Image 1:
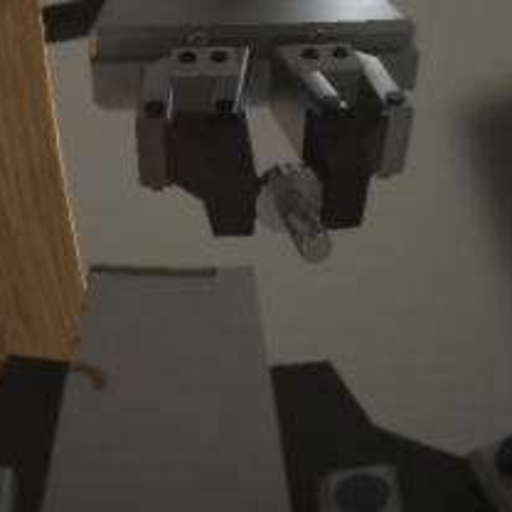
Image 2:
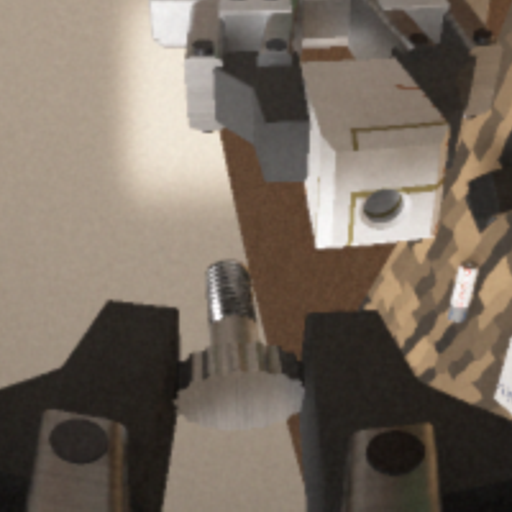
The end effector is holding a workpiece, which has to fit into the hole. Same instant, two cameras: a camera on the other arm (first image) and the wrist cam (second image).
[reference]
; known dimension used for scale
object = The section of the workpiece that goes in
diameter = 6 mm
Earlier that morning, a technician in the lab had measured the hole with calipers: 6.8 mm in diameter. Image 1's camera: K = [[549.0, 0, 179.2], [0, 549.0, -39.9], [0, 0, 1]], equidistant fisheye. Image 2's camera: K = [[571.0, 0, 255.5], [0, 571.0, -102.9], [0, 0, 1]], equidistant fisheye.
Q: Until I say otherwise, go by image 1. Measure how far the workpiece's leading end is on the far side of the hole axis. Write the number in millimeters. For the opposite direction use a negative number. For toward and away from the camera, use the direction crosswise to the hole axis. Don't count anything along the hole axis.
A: 4.3
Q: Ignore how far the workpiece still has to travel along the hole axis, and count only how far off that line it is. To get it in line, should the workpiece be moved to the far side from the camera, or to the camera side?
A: To the camera side, 4.3 mm.
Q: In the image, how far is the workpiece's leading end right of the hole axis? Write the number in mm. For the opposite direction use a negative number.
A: 24.0
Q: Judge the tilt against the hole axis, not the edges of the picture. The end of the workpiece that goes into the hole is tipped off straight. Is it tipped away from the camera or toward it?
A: toward
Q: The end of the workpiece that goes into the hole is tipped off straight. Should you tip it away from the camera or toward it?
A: away
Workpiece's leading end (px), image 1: [317, 250]
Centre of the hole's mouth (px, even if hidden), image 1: [169, 320]
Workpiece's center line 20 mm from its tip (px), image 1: [286, 196]
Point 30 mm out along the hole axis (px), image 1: [171, 200]
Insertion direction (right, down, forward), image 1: [0.00, 0.21, -0.98]
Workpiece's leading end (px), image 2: [227, 272]
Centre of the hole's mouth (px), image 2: [385, 209]
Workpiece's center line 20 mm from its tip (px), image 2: [240, 394]
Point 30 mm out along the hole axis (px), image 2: [438, 337]
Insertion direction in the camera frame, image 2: [-0.02, -0.04, 1.00]
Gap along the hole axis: 14.6 mm
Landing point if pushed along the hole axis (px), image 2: [230, 215]
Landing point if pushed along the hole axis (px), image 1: [337, 312]
